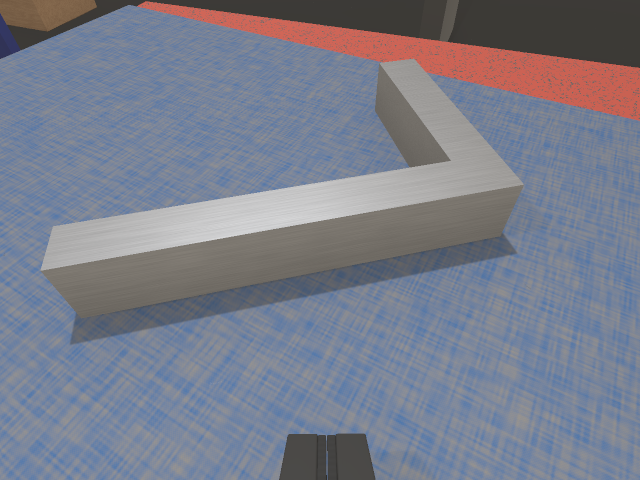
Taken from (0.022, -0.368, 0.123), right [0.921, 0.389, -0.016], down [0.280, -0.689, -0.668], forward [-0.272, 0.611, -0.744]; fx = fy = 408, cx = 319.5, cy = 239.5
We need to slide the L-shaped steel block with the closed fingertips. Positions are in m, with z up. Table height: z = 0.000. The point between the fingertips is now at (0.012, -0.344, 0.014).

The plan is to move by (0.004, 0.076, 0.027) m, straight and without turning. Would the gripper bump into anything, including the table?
No

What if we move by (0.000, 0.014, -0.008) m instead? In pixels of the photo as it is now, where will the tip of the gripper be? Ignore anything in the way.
(346, 419)
